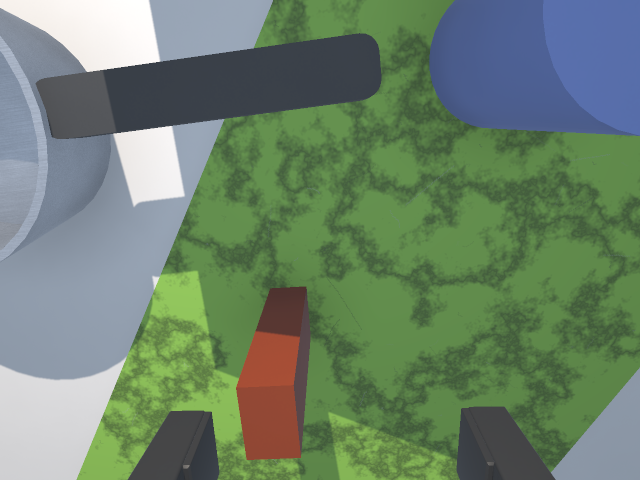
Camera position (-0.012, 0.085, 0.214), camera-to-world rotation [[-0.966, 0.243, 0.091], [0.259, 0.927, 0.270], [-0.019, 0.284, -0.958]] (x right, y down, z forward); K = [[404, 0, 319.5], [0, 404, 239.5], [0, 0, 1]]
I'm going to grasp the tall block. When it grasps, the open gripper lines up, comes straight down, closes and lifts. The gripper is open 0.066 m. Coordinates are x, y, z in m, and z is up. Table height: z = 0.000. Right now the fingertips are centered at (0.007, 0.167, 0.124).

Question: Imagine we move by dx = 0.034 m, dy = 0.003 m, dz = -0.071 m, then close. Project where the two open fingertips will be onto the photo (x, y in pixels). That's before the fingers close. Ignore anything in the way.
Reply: (190, 341) and (335, 339)

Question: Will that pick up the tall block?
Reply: Yes.

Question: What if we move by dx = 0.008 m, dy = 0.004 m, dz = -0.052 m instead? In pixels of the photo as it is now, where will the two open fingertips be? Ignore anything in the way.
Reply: (235, 354) and (400, 351)

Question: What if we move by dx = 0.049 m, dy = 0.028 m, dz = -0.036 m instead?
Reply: (145, 452) and (314, 450)

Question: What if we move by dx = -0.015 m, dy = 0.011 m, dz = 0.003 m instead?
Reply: (277, 472) and (523, 469)

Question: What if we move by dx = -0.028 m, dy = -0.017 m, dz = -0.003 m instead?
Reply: (297, 363) and (551, 359)
